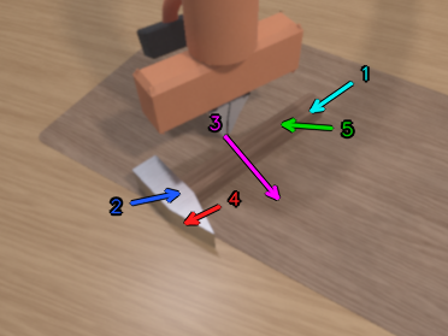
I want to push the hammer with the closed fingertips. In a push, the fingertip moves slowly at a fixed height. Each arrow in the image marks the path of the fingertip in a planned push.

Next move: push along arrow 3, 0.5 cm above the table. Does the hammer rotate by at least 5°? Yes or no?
Yes
